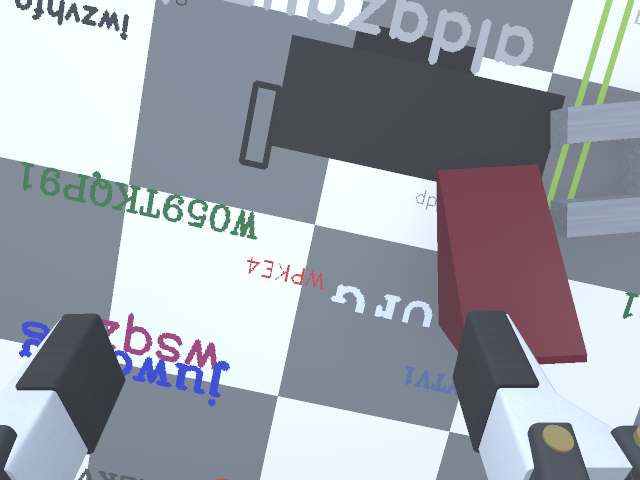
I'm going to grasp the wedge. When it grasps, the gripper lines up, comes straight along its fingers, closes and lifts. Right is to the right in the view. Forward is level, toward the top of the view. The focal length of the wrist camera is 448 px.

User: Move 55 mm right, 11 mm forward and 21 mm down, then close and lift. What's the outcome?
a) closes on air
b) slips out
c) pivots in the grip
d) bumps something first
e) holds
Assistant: e
